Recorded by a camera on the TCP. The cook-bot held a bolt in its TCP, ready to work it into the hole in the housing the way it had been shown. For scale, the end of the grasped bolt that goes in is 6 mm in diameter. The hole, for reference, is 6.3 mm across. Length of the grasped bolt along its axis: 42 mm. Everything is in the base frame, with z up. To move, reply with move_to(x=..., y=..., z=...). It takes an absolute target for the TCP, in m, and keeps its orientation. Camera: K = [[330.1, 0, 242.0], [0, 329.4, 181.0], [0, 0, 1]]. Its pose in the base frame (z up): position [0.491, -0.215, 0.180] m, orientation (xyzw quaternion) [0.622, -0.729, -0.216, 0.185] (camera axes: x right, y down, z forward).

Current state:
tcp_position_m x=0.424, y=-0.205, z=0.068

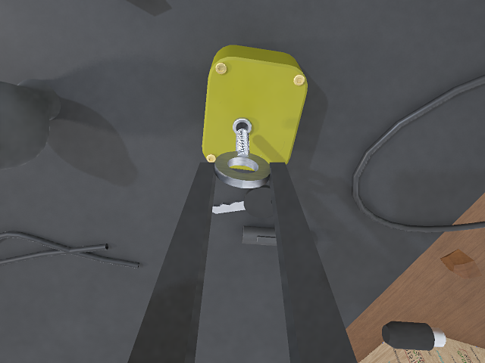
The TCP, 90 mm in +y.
move_to(x=0.424, y=-0.115, z=0.068)
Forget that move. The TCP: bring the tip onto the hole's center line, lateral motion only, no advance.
move_to(x=0.423, y=-0.205, z=0.068)
